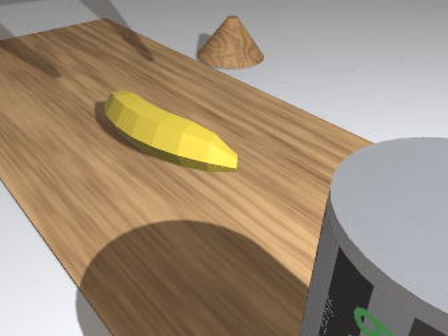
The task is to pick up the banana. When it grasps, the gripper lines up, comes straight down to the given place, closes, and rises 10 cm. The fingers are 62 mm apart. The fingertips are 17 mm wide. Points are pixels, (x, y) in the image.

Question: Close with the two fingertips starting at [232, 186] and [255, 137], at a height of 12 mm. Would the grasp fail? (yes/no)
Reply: yes
